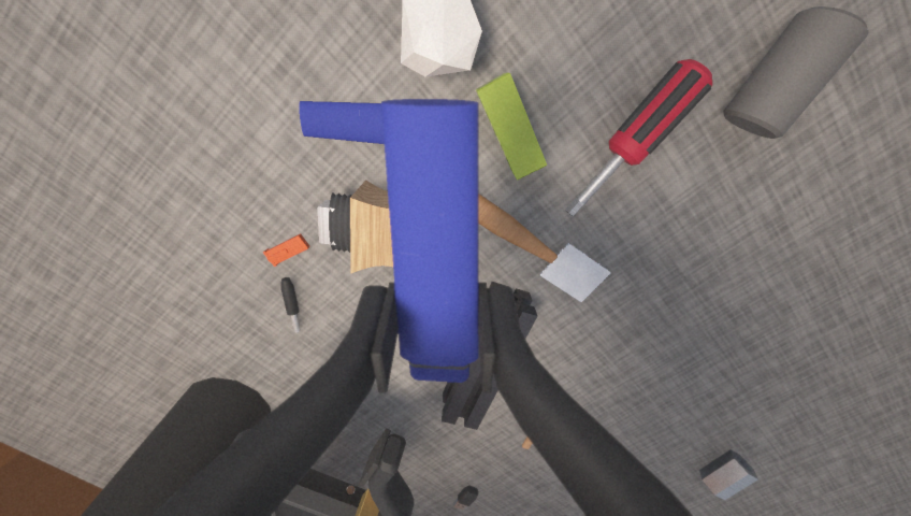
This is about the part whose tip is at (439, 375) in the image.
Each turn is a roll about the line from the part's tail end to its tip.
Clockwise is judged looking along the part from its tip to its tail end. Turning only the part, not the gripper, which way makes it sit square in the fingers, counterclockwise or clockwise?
Clockwise
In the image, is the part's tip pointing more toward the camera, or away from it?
Away
